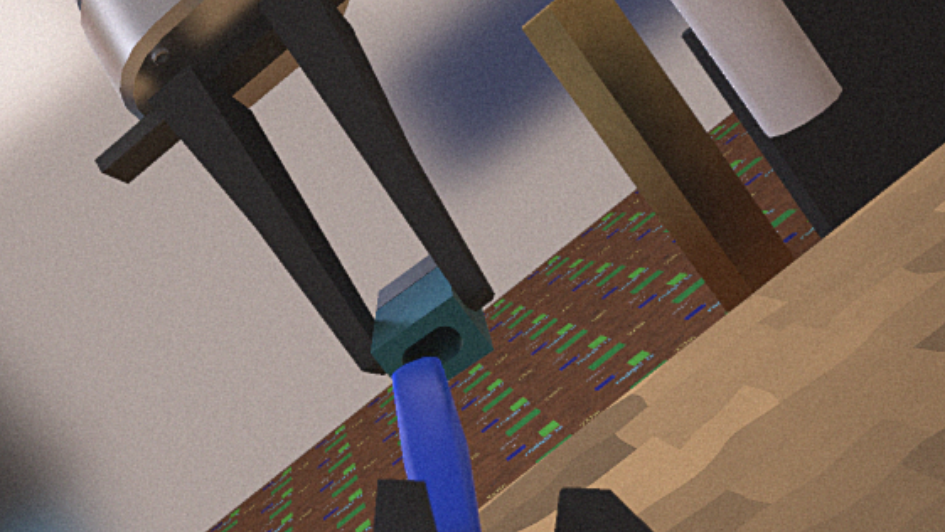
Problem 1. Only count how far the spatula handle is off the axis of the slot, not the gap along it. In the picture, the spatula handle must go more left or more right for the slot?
More right
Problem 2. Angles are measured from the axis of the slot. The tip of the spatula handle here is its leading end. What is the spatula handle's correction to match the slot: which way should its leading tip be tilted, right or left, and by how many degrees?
Right, 4 degrees
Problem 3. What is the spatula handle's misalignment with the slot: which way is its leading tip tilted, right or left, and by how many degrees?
Left, 4 degrees
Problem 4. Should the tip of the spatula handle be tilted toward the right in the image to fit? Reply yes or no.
yes
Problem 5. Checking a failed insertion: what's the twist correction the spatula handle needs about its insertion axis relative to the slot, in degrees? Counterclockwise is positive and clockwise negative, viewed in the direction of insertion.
15°
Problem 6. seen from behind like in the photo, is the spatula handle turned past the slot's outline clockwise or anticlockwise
clockwise
